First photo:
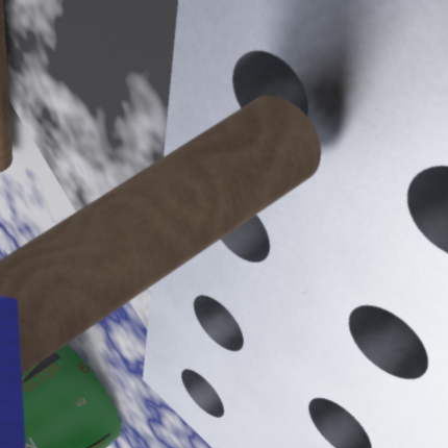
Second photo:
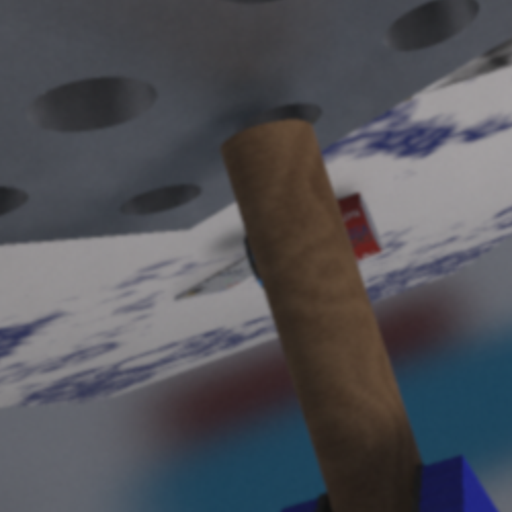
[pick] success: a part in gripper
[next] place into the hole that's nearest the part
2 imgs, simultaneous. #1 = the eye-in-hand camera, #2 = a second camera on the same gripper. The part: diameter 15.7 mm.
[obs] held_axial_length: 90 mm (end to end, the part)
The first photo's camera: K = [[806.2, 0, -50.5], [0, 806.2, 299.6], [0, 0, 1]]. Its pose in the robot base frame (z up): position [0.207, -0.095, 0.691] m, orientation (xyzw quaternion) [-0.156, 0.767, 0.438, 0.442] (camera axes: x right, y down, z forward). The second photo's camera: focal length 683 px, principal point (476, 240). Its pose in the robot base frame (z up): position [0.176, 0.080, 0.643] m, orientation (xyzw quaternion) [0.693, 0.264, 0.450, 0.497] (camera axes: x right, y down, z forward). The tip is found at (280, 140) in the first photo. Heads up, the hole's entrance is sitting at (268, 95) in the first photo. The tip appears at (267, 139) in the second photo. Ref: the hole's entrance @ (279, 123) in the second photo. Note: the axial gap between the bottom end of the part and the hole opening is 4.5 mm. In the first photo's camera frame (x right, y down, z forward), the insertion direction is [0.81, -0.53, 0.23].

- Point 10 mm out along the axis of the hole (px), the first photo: (224, 124)
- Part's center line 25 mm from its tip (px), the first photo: (166, 214)
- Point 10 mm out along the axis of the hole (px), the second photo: (298, 174)
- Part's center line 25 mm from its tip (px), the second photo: (312, 278)
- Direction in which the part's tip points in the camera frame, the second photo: [-0.33, -0.94, 0.09]
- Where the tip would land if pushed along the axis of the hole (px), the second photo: (258, 115)
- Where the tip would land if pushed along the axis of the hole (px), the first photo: (300, 126)

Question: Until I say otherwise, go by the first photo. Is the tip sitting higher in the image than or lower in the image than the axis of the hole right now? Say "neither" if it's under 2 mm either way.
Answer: Lower

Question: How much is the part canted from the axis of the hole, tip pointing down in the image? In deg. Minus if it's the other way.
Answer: 1

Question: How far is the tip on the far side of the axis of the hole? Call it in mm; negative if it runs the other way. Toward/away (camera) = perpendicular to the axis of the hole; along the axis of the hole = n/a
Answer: -1.9

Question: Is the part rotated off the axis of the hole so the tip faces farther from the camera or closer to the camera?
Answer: Farther
